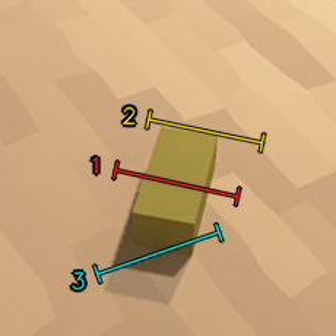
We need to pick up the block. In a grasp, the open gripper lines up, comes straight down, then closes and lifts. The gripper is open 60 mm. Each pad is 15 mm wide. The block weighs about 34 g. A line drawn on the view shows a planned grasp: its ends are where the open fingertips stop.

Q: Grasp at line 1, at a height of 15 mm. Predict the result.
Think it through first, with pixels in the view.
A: Open fingertips: (115, 170) and (237, 196)
Way in: clear.
The fingers overlap it by 7 mm from their tips.
Width at the pads: 28 mm
Once gripped, the pads press on it head-on.
Weight: about 34 g
Center of mass: (176, 189), 1 mm horizontally from the middle of where it's gripped
The pads can hold that.
Answer: It's held firmly, and lifts cleanly.
